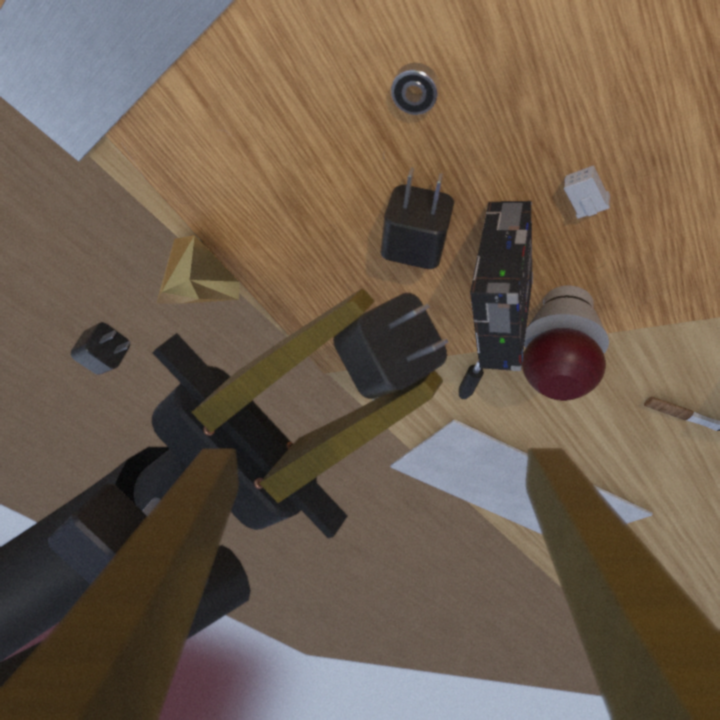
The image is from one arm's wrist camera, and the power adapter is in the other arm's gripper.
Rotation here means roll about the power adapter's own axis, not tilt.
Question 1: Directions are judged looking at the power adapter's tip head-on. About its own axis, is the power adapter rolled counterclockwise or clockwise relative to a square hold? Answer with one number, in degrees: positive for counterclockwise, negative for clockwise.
-15

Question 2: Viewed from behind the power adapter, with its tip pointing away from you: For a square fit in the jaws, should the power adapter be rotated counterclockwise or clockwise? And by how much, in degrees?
Clockwise, 15°

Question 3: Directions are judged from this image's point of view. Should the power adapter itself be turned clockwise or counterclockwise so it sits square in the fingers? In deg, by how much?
Counterclockwise, 15°

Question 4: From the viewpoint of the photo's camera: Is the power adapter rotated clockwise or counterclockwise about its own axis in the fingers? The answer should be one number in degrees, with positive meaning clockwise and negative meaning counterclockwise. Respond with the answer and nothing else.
15
